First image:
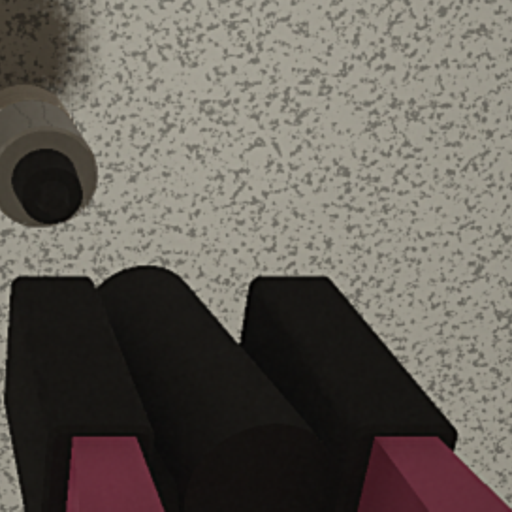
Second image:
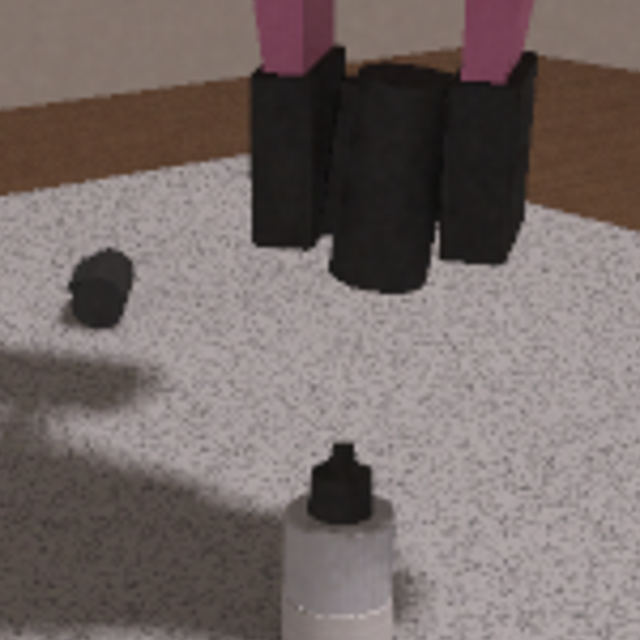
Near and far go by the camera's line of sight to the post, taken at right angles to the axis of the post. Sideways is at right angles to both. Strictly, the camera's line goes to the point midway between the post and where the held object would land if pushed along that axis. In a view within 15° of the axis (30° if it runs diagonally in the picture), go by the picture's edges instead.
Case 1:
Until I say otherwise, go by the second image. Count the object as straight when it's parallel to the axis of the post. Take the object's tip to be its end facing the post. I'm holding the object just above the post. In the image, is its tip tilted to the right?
No

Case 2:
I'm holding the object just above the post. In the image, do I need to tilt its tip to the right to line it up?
Yes

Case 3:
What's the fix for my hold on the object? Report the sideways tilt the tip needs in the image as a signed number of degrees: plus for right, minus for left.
6°

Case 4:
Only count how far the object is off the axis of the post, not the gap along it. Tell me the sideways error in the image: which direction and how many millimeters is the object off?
Right, 4.2 mm

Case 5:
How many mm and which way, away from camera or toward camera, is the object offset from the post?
2.7 mm toward the camera.

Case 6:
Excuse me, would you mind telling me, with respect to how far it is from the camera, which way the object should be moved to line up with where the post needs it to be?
Farther from the camera

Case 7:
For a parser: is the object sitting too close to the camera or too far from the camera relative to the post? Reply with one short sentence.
It is too close to the camera.

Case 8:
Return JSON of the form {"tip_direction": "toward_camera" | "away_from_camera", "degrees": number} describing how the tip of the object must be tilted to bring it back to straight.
{"tip_direction": "toward_camera", "degrees": 3}

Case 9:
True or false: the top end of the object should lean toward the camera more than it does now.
False
